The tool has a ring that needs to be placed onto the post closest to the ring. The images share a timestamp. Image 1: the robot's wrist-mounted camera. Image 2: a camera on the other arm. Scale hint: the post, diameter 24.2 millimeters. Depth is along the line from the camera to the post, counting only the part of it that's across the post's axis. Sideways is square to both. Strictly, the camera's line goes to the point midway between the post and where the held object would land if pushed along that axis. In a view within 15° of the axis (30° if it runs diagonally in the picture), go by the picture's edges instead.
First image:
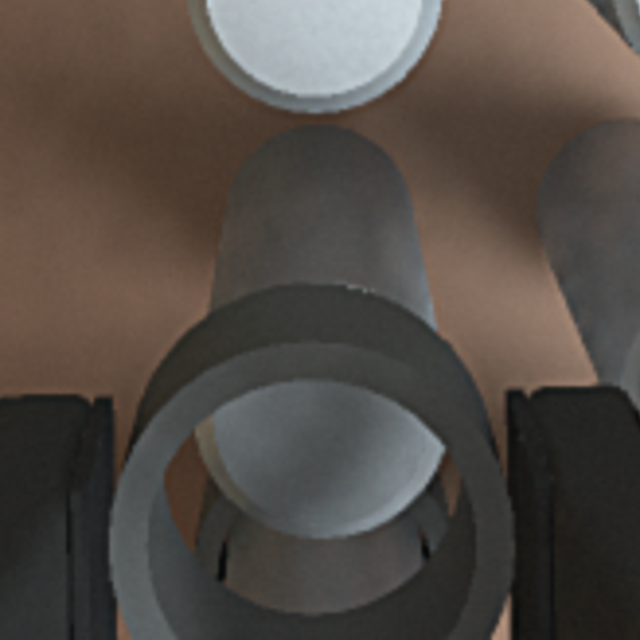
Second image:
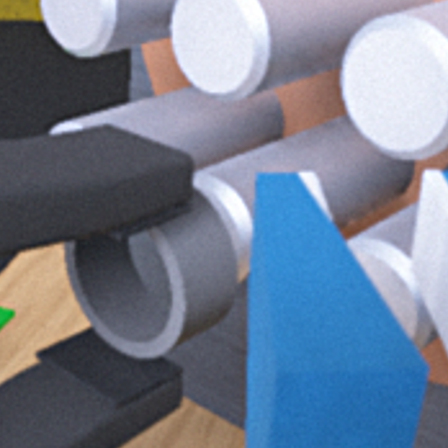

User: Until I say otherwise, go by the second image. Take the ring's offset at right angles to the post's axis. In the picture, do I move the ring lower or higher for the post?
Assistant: Move it higher in the picture.
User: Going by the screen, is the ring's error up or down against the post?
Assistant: The error is down on the screen.
